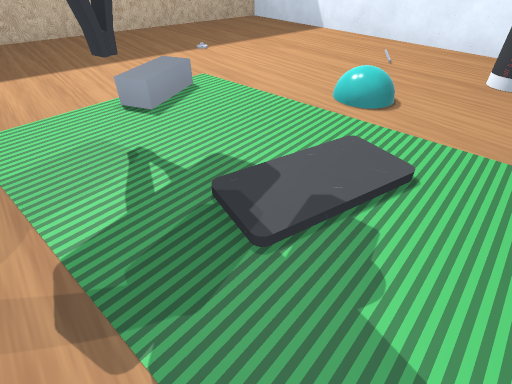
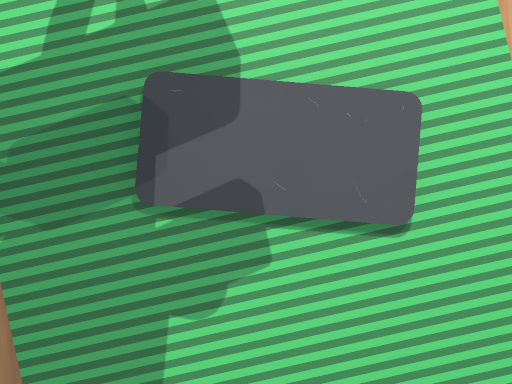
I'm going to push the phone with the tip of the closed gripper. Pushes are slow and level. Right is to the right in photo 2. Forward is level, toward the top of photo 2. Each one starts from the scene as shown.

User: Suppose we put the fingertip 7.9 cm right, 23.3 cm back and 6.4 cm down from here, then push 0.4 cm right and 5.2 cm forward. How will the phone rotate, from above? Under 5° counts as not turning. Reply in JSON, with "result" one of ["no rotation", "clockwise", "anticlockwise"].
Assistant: {"result": "no rotation"}

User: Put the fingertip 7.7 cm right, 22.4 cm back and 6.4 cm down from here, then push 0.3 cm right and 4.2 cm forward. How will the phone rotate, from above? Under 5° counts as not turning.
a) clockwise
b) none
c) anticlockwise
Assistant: b

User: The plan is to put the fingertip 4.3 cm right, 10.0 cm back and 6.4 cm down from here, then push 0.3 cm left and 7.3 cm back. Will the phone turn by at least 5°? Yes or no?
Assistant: Yes
